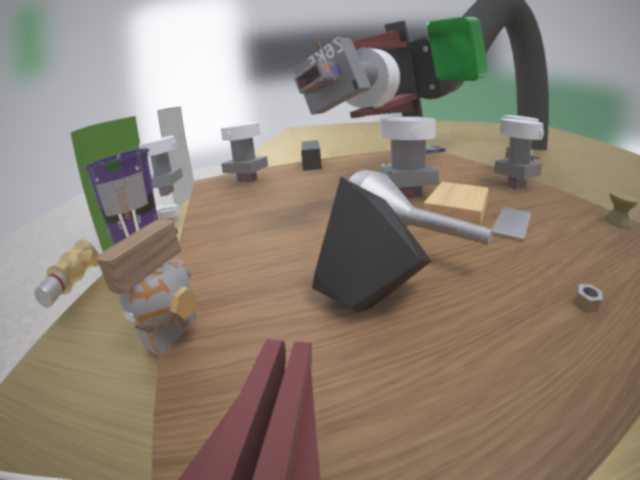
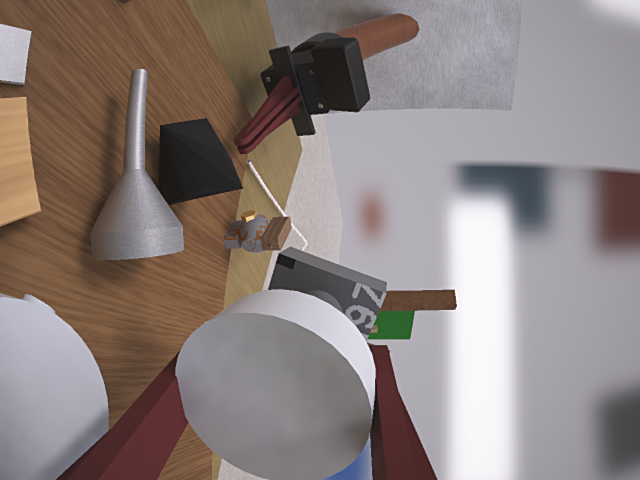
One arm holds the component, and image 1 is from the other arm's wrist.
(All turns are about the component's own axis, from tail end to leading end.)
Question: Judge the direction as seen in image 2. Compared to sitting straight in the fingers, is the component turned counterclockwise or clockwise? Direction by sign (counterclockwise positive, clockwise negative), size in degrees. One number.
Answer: -17
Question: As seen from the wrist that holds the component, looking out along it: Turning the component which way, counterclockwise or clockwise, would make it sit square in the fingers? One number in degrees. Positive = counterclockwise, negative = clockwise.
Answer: 17
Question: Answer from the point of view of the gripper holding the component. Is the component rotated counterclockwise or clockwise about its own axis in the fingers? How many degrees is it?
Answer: clockwise, 17 degrees
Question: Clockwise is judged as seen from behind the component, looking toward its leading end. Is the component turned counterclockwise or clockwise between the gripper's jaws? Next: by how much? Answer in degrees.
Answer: clockwise, 17 degrees
